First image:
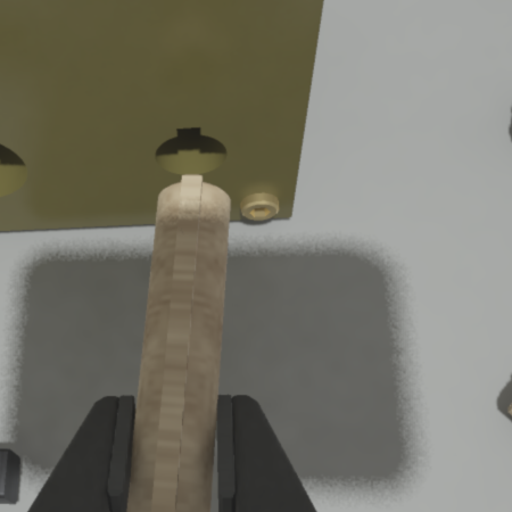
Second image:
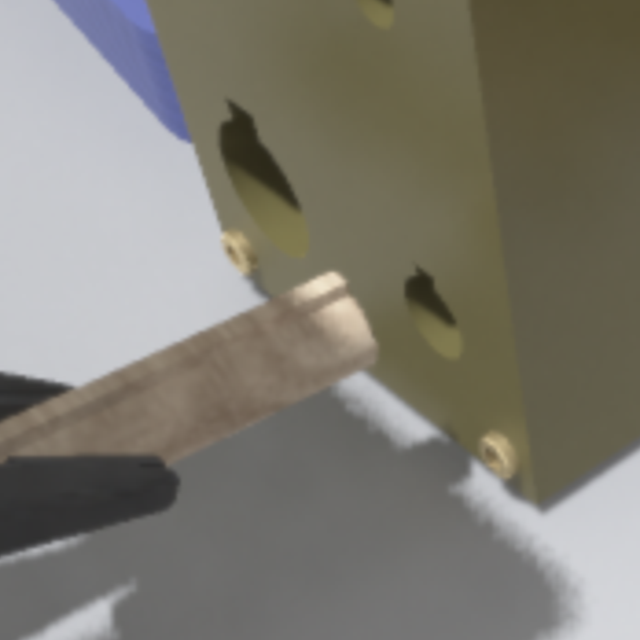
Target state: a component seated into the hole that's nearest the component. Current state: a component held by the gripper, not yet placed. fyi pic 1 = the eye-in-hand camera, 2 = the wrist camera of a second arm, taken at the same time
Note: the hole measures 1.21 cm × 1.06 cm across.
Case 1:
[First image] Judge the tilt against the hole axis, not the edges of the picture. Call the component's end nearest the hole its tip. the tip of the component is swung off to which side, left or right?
right
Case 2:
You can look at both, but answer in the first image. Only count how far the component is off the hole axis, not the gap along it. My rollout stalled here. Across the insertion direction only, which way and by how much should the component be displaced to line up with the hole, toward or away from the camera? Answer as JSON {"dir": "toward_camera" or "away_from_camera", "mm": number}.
{"dir": "away_from_camera", "mm": 5.7}
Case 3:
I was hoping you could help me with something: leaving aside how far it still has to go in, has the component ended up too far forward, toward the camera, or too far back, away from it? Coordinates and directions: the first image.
forward
